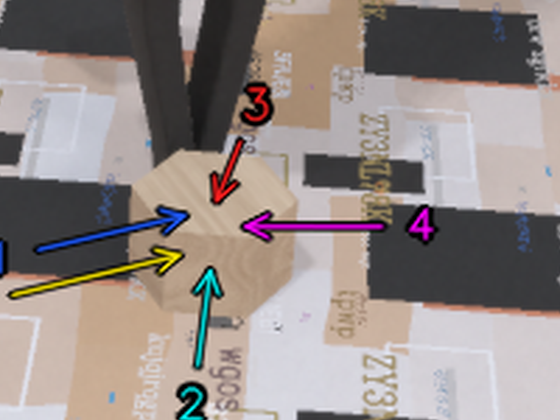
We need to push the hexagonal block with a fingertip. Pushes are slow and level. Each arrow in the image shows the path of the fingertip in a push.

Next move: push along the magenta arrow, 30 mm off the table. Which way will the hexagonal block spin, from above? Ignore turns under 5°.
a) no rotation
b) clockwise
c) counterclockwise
b
